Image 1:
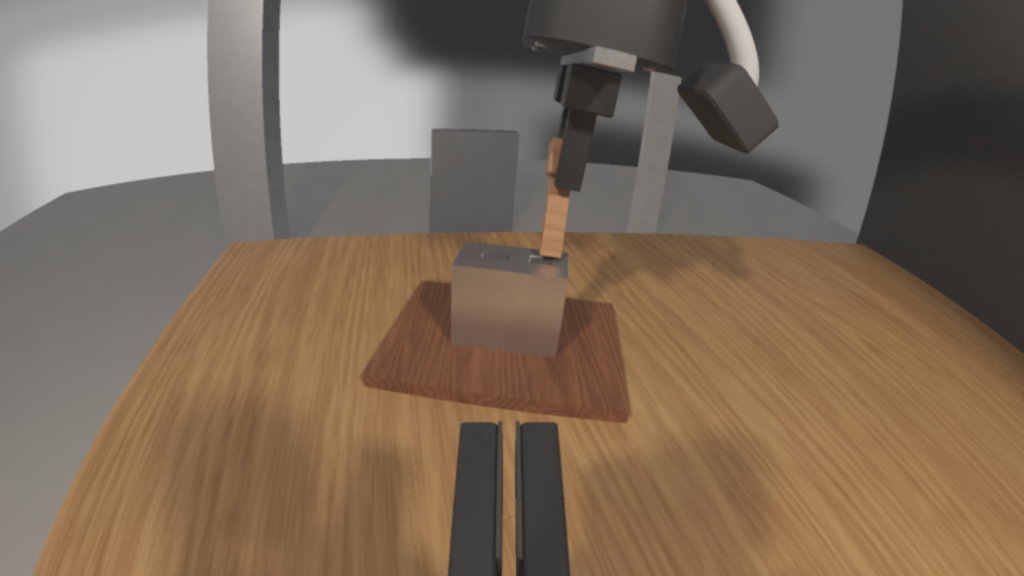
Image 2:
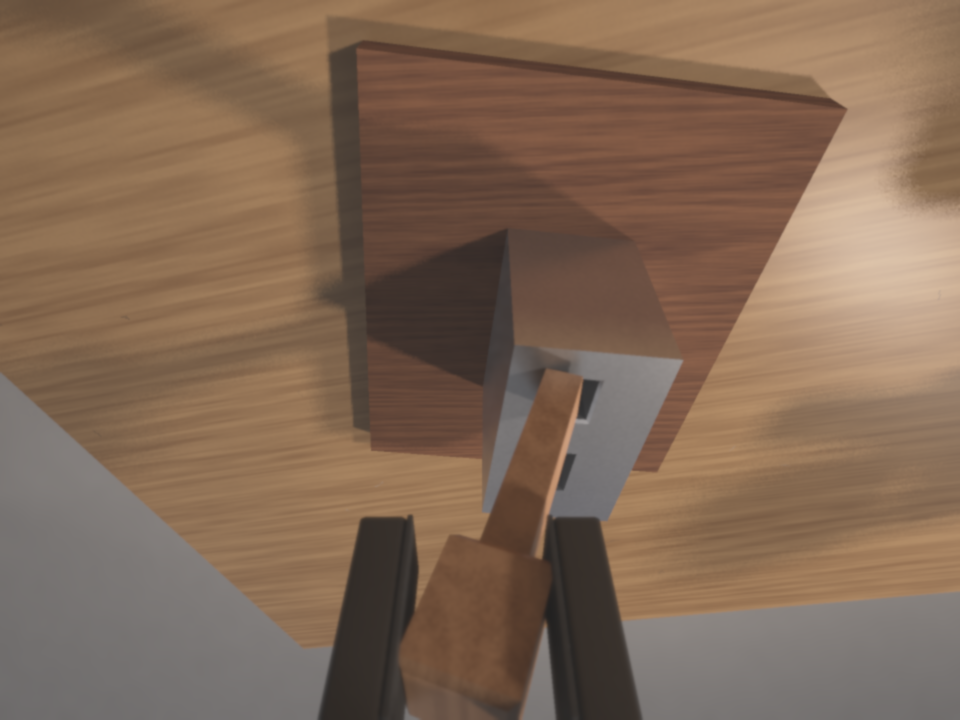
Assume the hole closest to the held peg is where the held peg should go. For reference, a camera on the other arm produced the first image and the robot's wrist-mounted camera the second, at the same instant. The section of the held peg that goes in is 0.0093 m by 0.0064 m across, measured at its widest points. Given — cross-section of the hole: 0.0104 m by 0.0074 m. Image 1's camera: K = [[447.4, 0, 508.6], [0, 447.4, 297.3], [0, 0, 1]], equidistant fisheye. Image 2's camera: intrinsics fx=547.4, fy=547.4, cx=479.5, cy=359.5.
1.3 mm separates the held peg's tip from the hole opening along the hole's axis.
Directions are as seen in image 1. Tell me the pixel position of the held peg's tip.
(549, 256)
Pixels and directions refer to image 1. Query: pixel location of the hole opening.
(541, 260)
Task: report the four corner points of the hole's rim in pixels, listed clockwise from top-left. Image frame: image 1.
(530, 255), (553, 258), (552, 264), (529, 262)
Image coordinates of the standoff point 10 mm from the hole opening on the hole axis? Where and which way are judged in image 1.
(544, 239)
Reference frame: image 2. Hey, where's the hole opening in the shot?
(573, 401)
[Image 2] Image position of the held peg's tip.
(562, 391)
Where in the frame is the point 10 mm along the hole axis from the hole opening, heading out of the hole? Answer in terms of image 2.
(580, 443)
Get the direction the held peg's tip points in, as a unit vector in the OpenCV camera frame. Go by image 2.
[0.32, -0.58, 0.75]
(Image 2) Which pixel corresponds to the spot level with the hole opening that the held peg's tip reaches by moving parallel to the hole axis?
(561, 386)
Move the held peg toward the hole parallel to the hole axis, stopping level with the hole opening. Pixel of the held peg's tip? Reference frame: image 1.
(549, 258)
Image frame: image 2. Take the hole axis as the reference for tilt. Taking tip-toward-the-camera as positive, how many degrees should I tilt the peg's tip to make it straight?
7 degrees
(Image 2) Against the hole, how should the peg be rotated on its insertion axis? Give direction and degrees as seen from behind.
Clockwise 6°
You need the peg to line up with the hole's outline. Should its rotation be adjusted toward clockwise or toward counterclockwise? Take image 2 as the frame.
It should be adjusted toward clockwise.
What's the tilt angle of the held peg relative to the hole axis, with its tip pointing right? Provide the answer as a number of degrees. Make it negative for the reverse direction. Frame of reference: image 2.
+17
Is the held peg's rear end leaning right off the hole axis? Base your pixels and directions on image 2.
No
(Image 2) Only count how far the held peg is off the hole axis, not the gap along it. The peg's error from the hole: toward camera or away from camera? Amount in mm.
Toward camera, 4.2 mm.
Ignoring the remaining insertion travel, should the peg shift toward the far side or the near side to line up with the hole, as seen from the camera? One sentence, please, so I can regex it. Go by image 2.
It should shift toward the far side.
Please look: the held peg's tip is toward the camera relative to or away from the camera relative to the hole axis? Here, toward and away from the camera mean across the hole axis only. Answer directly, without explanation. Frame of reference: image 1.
Away
